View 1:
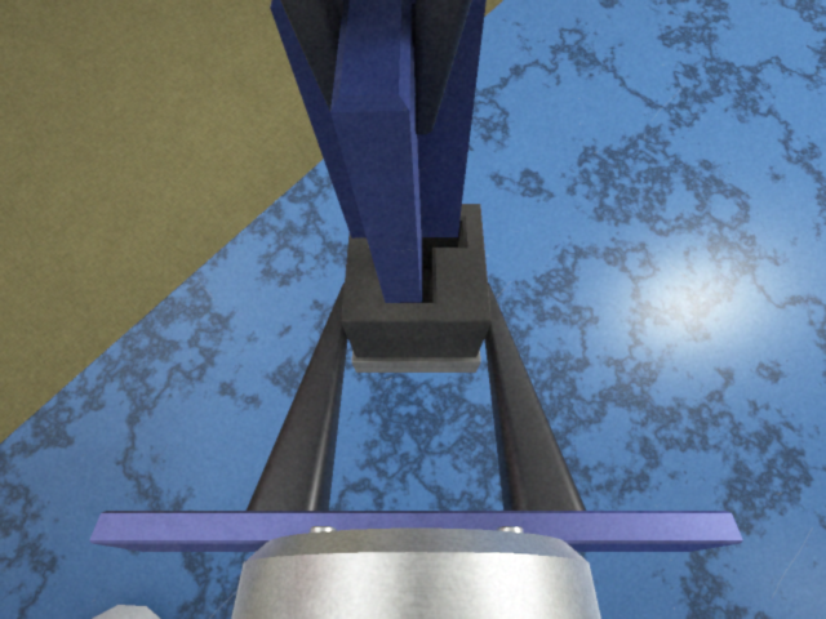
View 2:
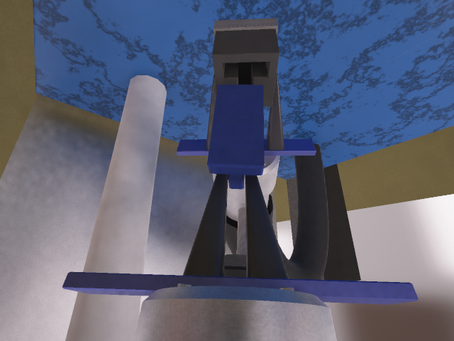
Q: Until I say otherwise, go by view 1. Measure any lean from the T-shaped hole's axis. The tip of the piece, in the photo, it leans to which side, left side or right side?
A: right
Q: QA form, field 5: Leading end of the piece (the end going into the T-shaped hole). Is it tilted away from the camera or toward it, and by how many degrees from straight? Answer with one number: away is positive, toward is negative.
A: 5°
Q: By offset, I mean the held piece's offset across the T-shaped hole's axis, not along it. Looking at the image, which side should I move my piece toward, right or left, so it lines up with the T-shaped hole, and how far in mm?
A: Right, 3 mm
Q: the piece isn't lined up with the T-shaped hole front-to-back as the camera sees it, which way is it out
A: forward, toward the camera
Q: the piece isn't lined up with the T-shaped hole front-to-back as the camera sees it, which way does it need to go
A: back, away from the camera
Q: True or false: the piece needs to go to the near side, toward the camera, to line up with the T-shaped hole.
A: False
